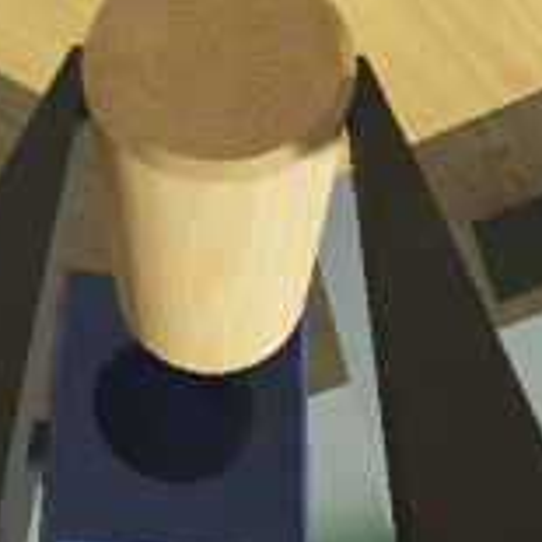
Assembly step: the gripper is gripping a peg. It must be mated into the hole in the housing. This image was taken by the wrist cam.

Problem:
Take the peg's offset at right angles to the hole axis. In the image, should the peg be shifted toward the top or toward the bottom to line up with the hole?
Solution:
Toward the bottom
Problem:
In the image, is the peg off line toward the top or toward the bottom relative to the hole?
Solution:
Toward the top
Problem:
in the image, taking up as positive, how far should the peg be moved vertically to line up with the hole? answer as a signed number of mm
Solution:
-9.1 mm
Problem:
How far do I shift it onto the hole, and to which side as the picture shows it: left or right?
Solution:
1.5 mm to the right
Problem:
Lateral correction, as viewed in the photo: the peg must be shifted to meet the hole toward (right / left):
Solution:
Right
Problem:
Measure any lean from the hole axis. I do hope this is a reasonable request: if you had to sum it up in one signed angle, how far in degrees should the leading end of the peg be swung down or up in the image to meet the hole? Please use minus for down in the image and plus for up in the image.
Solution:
-3°
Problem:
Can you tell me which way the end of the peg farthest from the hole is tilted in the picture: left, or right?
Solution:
Left
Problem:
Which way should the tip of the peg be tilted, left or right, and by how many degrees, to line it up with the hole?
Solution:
Left, 13 degrees
